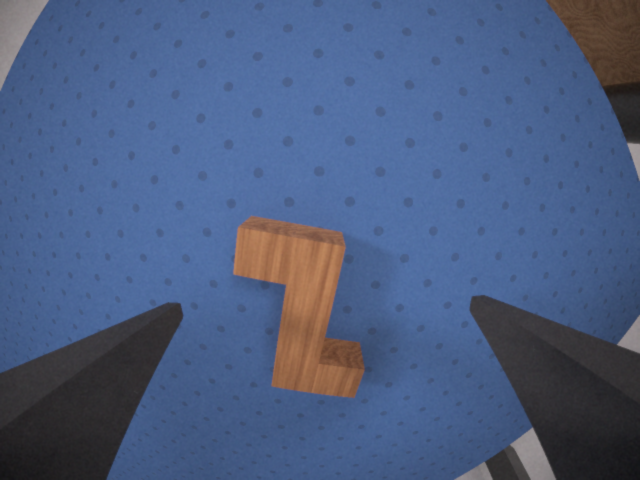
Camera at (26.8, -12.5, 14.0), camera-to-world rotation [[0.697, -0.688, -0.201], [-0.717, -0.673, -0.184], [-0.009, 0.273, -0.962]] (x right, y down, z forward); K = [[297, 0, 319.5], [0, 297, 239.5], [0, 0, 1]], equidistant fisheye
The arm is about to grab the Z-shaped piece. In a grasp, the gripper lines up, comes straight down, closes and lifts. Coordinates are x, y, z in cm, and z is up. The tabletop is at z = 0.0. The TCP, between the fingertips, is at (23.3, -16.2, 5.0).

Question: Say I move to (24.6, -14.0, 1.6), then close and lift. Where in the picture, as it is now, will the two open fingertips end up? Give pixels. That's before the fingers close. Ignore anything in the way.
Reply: (192, 224) and (432, 218)

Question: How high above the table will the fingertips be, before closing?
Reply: 1.6 cm

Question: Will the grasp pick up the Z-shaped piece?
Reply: No

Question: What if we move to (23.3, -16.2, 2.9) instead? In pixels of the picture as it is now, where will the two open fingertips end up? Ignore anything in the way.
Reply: (201, 286) and (449, 280)
